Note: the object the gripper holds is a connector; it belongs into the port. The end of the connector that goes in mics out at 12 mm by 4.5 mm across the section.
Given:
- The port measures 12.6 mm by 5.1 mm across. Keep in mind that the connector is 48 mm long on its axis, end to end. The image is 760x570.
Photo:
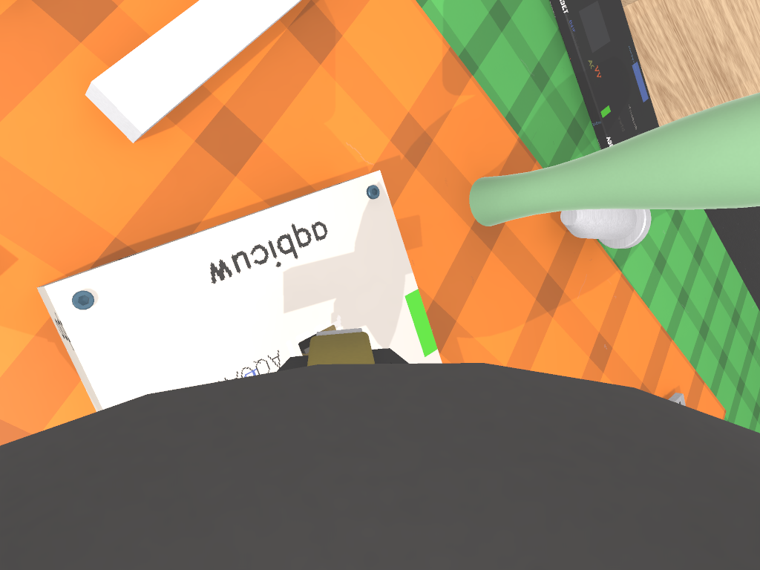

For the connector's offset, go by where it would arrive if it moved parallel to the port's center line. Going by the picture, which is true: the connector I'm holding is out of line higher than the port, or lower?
higher
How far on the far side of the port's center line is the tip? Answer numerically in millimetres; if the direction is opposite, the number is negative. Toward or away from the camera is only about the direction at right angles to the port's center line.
-0.5
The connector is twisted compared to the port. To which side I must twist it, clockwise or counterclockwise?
Counterclockwise
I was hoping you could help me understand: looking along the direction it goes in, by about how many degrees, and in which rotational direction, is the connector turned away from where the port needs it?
14° clockwise
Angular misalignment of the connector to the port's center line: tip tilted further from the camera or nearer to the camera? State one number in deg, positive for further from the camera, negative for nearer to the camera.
28
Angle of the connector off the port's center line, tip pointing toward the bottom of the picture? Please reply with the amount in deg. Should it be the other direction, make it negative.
-18
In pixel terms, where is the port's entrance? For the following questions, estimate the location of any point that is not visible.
(319, 341)
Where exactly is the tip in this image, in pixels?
(339, 337)
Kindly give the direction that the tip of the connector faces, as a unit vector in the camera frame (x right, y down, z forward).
[-0.09, -0.21, 0.97]
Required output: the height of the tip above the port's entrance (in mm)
11.3 mm
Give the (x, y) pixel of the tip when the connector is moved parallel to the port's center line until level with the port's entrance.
(318, 335)
